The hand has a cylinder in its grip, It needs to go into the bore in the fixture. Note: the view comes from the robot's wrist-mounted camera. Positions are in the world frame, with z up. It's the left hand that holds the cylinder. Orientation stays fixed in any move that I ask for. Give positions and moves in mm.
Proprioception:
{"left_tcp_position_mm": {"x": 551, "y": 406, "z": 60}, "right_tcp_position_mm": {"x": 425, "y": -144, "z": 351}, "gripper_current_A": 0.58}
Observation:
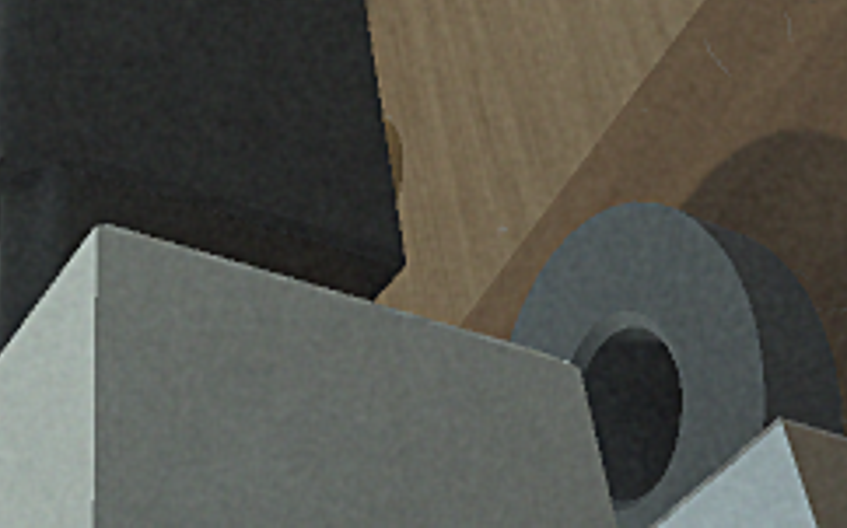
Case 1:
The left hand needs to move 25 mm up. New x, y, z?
{"x": 551, "y": 406, "z": 85}
